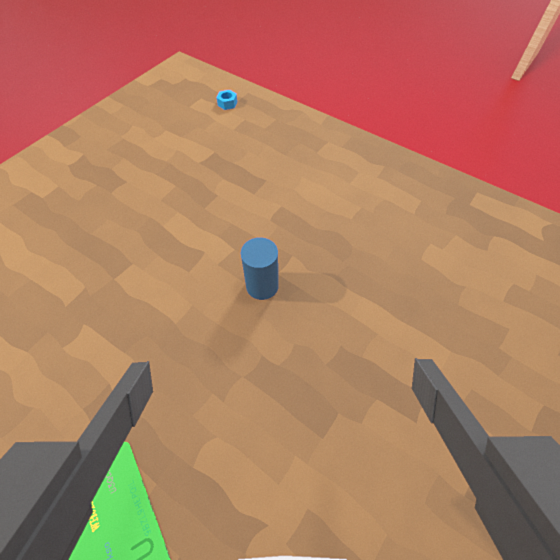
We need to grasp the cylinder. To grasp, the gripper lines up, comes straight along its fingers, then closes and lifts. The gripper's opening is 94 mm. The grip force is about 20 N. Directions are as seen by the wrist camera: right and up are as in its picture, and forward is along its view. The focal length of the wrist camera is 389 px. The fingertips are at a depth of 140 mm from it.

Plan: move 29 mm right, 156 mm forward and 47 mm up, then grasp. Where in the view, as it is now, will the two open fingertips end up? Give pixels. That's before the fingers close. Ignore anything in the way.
(257, 263) and (381, 261)

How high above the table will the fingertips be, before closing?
16 mm

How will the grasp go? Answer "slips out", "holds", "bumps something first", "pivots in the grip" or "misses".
bumps something first
